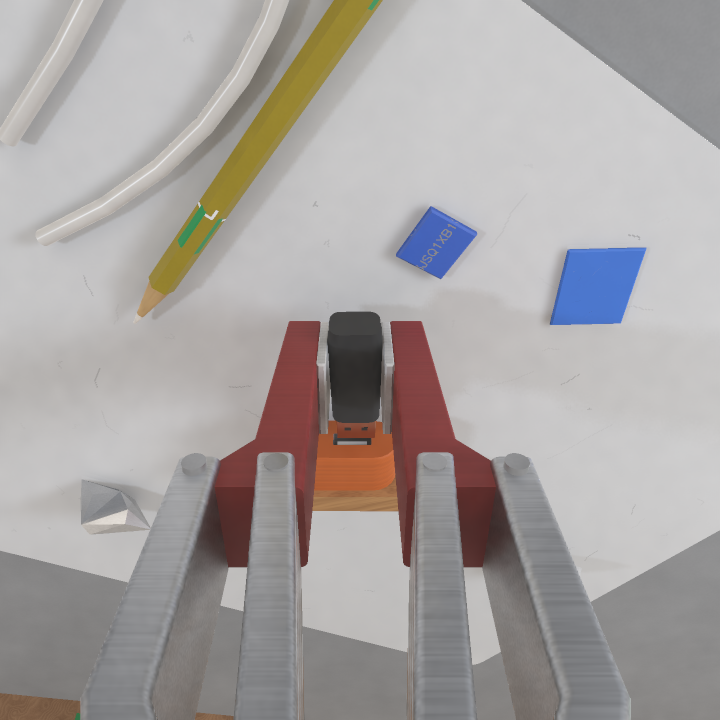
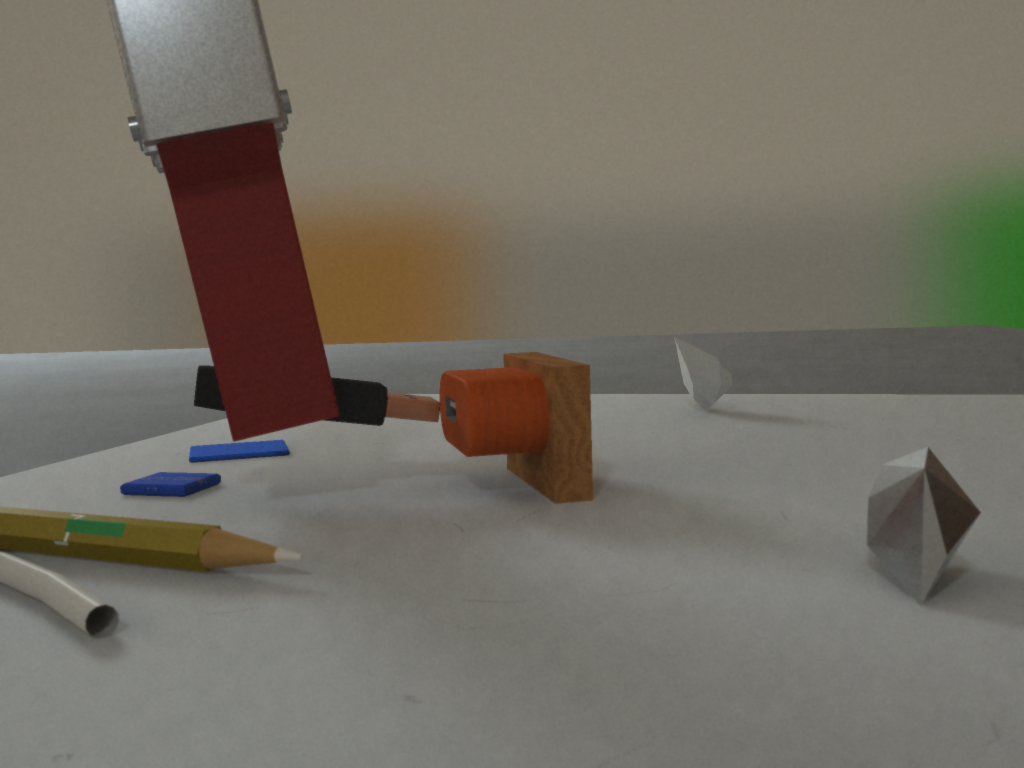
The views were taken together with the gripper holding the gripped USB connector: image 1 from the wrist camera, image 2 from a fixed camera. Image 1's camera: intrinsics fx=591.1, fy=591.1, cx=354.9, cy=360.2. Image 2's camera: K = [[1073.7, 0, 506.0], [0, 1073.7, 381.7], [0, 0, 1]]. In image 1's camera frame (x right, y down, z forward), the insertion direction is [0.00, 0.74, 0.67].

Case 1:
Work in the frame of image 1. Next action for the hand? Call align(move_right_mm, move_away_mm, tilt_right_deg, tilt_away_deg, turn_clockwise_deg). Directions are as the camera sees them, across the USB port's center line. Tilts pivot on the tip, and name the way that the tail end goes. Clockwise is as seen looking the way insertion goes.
align(-1.3, 0.0, 1, 9, 0)
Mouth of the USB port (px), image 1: (352, 439)
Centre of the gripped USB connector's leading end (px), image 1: (356, 432)
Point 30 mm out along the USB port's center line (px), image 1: (352, 371)
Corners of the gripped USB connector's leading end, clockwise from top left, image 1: (337, 426), (374, 426), (375, 438), (337, 438)
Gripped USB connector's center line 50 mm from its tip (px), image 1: (354, 328)
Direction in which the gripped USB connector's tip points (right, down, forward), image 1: [0.01, 0.63, 0.78]
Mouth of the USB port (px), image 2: (450, 409)
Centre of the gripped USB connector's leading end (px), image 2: (434, 409)
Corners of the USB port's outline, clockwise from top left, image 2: (445, 395), (455, 401), (456, 423), (446, 416)
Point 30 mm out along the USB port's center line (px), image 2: (315, 417)
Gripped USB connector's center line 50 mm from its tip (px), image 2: (205, 386)
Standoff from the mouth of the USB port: 3.4 mm
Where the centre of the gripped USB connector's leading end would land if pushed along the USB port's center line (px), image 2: (449, 408)
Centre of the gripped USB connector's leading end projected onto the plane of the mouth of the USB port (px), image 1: (356, 439)
